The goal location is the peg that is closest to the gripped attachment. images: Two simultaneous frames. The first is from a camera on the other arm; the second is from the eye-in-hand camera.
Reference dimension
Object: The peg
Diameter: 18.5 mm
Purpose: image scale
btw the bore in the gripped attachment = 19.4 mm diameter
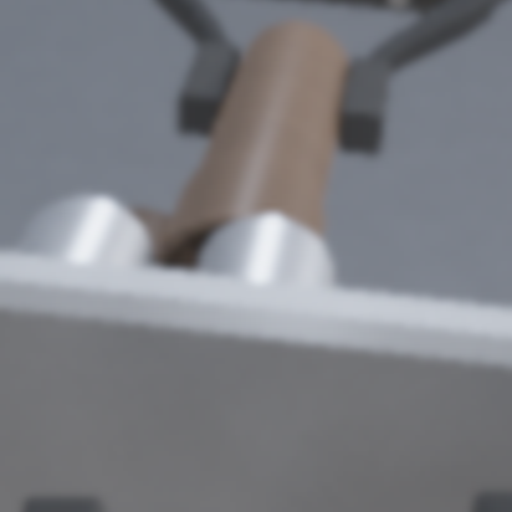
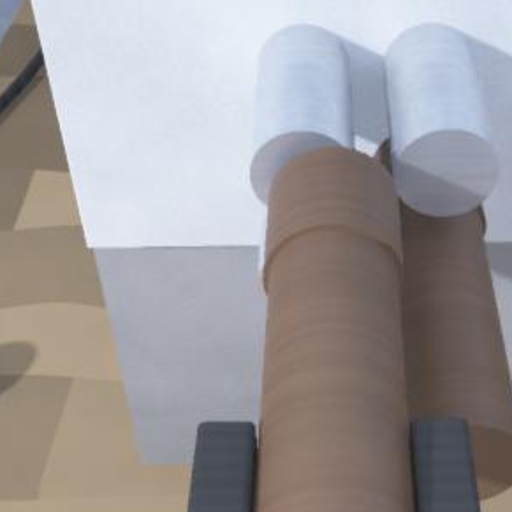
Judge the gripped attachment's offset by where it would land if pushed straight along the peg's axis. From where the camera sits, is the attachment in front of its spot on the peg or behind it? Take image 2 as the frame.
behind
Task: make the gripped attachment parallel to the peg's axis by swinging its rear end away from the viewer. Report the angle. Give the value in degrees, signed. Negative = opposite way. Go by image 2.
1
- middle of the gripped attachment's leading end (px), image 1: [229, 288]
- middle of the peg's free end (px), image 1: [266, 276]
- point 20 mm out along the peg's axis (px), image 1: [281, 211]
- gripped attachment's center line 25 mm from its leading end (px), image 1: [254, 206]
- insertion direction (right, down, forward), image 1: [-0.09, 0.54, -0.84]
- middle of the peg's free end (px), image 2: [303, 176]
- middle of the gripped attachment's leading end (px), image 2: [333, 200]
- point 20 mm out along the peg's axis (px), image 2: [302, 250]
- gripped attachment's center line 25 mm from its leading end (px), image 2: [333, 296]
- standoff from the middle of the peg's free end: 2.1 mm
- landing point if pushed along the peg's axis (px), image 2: [333, 193]
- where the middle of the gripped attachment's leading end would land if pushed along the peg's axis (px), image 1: [227, 295]
